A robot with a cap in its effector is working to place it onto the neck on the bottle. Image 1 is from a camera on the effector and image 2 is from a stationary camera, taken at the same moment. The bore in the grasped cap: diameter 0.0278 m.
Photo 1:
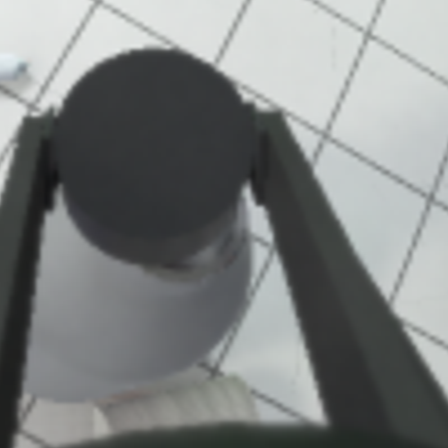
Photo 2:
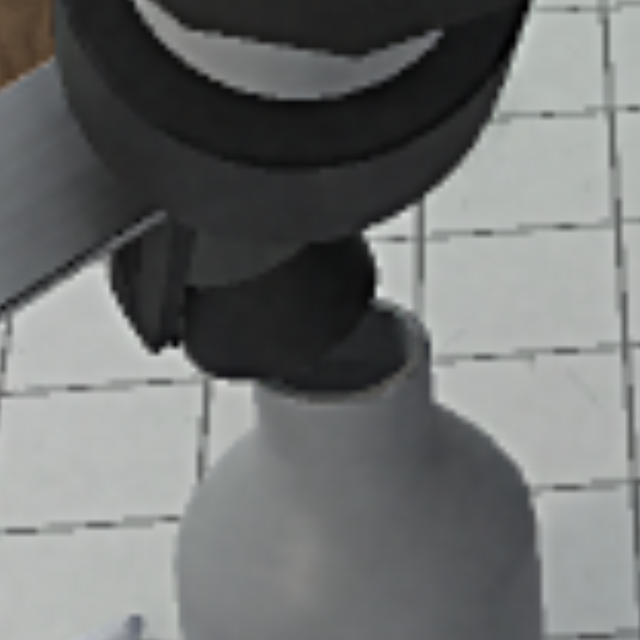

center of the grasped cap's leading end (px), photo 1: (151, 177)
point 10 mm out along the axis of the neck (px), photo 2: (335, 293)
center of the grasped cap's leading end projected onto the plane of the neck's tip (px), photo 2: (283, 357)
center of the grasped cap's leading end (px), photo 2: (278, 303)
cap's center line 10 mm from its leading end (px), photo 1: (152, 159)
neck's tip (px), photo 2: (339, 348)
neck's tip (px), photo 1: (178, 210)
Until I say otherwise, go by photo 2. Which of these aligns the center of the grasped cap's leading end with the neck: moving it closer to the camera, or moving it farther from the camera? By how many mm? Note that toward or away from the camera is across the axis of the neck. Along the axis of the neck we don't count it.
0.3 mm farther
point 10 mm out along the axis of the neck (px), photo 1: (196, 196)
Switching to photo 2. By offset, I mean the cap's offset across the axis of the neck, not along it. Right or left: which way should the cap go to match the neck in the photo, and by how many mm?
Right, 8.5 mm
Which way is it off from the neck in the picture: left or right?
Left
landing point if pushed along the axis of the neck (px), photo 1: (136, 191)
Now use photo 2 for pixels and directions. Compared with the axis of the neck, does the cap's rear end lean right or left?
left
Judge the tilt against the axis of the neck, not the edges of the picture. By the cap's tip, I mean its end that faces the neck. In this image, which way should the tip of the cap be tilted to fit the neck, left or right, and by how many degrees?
Left, 14 degrees
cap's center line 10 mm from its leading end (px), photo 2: (258, 255)
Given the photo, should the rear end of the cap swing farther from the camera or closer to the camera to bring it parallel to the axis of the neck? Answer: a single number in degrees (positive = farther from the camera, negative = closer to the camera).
6
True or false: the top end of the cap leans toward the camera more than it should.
True
